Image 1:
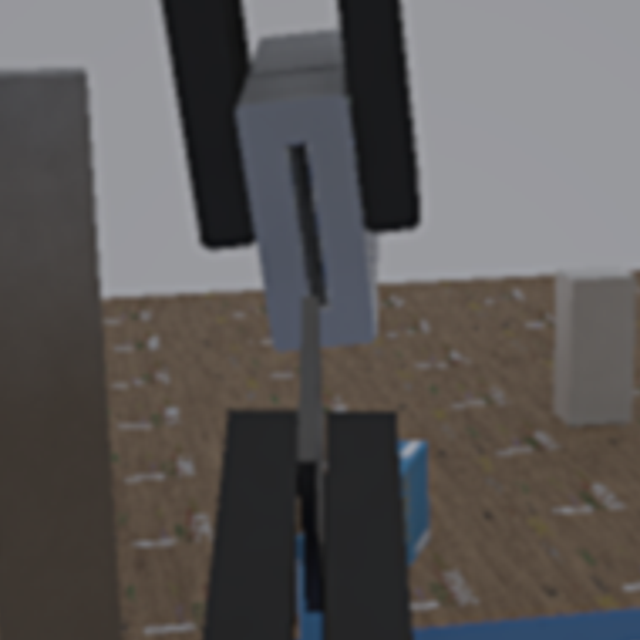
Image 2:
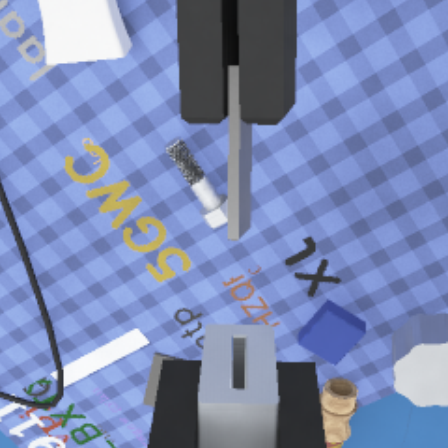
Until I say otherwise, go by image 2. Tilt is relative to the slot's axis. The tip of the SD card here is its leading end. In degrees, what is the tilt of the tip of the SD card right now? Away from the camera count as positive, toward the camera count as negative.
-11°

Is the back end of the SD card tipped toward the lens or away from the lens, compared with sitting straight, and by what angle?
Away from the lens, 11°

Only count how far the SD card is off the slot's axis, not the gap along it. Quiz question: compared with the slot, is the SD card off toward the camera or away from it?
Away from it
